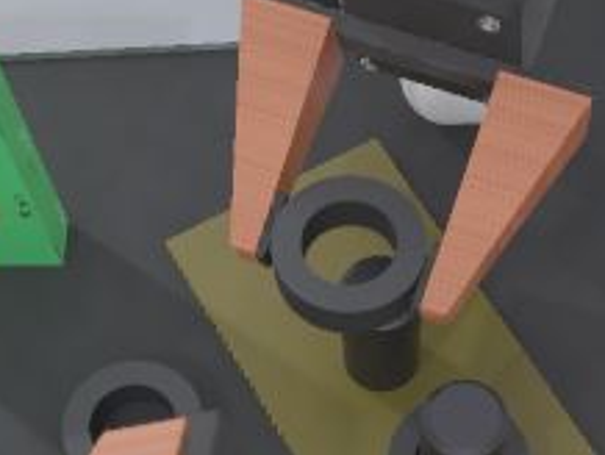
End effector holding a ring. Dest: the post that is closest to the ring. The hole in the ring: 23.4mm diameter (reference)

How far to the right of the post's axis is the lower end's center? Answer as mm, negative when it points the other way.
-7
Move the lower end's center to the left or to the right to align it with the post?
Right
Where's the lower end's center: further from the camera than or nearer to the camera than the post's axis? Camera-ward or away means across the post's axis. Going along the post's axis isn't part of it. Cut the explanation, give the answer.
Further
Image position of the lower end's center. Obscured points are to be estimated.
(350, 266)
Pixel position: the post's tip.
(380, 288)
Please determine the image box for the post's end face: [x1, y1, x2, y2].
[346, 258, 415, 318]
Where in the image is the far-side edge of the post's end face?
(379, 258)
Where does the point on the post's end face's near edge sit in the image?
(381, 319)
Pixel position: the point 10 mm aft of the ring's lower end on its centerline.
(349, 245)
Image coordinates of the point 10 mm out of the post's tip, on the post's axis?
(380, 268)
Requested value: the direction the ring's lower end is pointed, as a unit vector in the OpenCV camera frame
[-0.02, 0.34, 0.94]
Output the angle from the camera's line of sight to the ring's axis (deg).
30
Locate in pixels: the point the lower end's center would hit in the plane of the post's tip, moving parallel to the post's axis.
(351, 273)
